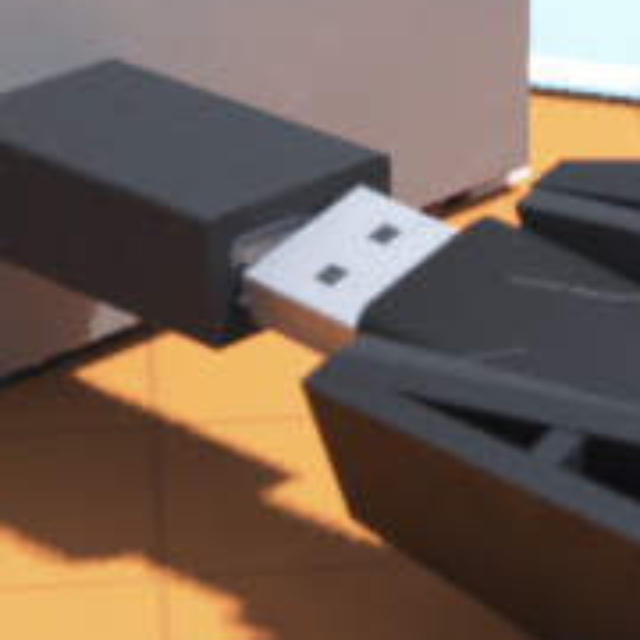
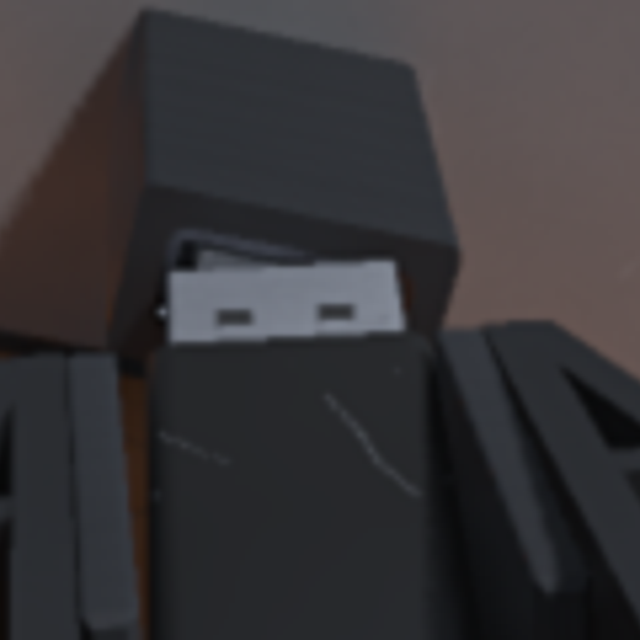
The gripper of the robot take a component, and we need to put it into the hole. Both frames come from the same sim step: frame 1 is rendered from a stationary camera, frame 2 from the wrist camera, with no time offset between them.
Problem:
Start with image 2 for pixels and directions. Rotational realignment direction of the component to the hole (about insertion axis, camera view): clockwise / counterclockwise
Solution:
clockwise
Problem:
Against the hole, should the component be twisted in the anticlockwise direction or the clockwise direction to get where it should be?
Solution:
clockwise
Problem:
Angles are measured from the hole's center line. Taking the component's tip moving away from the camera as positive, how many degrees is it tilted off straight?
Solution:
-4°
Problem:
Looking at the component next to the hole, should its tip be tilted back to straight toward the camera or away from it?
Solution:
Its tip should be tilted back away from the camera.
